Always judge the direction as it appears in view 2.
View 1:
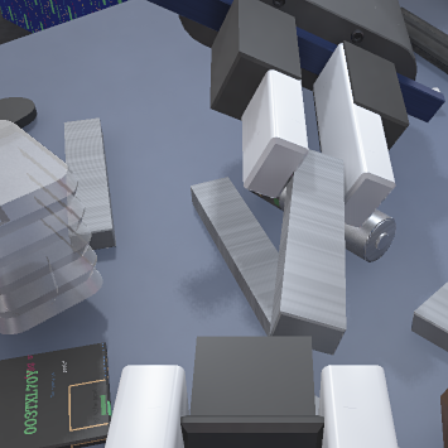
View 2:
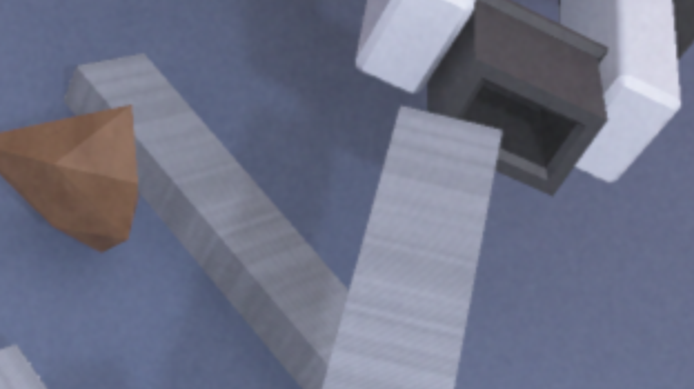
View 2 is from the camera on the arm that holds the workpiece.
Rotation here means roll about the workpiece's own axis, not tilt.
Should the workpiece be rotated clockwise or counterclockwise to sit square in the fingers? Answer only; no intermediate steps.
counterclockwise
